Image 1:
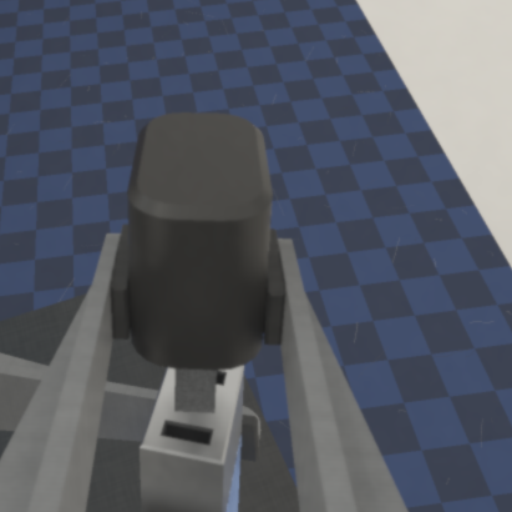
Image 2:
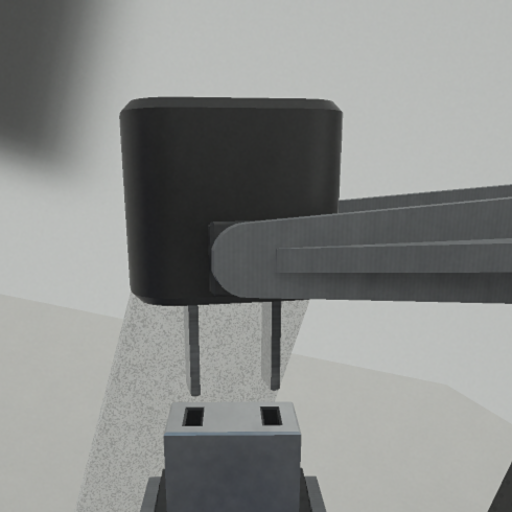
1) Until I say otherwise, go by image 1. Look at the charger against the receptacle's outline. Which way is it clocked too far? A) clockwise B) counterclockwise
B
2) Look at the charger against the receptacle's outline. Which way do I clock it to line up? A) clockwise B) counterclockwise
A
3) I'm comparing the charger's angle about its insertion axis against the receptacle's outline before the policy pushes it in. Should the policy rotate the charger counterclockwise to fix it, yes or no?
No.
